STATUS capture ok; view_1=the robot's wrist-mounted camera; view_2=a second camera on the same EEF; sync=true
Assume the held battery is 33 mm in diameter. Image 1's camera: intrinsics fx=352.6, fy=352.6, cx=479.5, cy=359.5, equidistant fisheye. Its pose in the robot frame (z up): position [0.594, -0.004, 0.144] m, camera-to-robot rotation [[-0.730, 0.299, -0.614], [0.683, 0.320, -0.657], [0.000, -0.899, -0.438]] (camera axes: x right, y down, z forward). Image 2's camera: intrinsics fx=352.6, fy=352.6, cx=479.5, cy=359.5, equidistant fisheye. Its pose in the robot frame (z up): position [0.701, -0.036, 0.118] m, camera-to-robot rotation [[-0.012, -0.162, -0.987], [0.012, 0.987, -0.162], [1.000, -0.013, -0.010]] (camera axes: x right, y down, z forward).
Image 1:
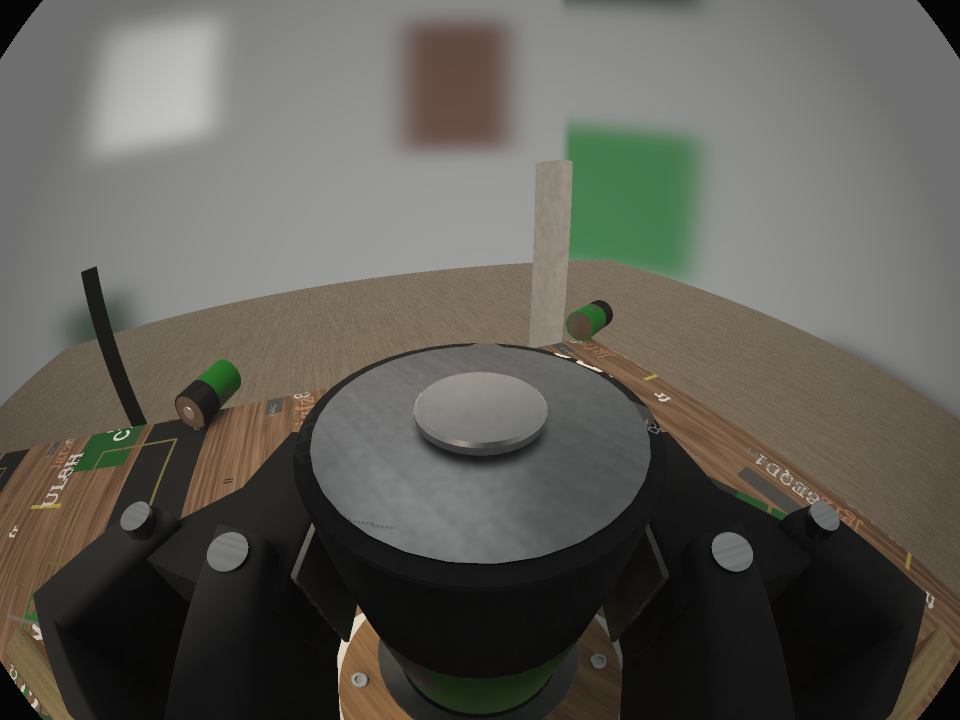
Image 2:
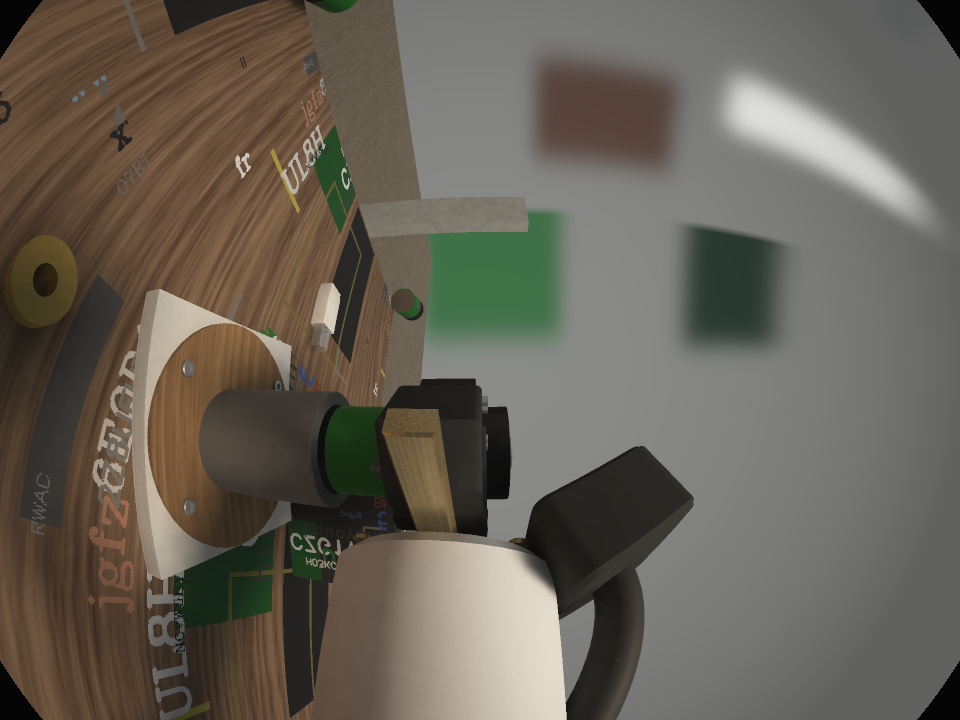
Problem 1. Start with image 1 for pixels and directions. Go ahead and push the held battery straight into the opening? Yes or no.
Yes. It's lined up and straight, so push it straight in.
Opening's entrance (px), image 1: (478, 647)
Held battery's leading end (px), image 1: (479, 643)
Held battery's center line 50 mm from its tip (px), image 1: (480, 498)
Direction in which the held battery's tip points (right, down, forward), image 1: [0.00, 0.90, 0.44]
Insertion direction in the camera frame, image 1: [0.00, 0.90, 0.44]
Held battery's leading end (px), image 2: (342, 449)
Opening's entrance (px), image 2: (337, 449)
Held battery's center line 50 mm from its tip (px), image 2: (476, 453)
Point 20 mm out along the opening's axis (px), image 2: (387, 452)
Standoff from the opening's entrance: 2.0 mm
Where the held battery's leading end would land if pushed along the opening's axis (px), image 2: (337, 449)
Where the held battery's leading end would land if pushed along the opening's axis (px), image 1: (479, 646)
